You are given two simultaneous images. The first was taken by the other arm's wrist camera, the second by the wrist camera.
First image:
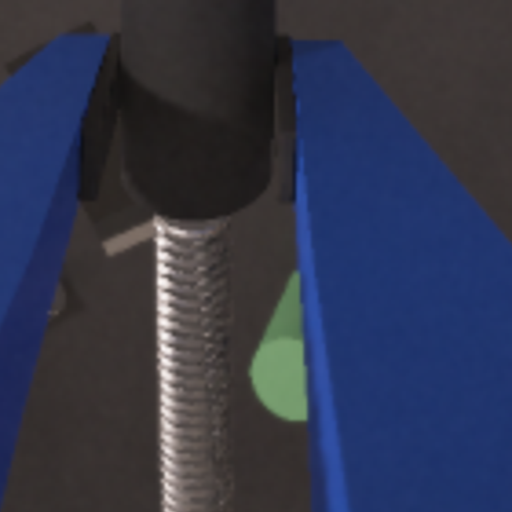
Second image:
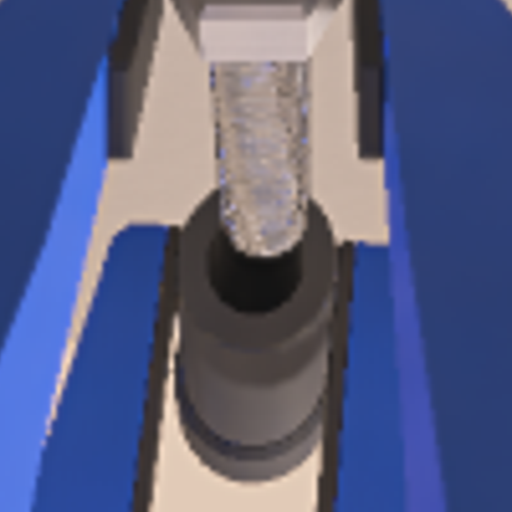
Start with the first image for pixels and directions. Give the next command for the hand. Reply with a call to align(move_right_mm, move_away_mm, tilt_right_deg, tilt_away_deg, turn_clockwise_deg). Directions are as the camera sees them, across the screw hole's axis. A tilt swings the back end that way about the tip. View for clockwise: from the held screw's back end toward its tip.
align(0.5, -3.1, -1, -1, 0)
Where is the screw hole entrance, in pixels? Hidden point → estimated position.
(197, 172)
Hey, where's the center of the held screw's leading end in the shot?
(193, 207)
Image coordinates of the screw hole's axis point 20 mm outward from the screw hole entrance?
(196, 311)
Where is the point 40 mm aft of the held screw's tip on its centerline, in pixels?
(196, 465)
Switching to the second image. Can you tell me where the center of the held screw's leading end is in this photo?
(264, 211)
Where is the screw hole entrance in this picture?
(256, 260)
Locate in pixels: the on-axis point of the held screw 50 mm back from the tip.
(259, 19)
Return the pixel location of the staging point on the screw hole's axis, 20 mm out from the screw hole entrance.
(256, 200)
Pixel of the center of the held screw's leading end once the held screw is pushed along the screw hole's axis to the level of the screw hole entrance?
(264, 232)
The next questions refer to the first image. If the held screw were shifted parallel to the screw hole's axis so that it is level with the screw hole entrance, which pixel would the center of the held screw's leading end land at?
(193, 157)
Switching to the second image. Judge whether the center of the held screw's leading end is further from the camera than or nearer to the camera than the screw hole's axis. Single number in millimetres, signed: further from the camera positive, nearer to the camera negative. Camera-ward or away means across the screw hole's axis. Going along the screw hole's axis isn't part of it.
3.0
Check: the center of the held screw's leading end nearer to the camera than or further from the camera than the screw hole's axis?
further
